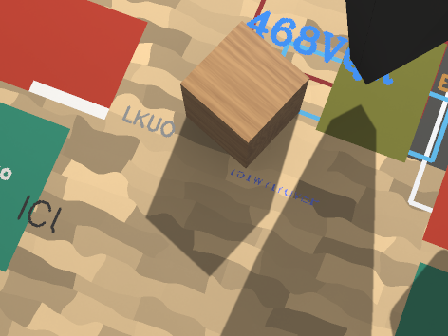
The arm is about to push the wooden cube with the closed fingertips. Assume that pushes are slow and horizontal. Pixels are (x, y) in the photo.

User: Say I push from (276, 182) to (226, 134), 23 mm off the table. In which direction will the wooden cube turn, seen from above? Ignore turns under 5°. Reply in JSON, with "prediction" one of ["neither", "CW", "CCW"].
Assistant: {"prediction": "CW"}
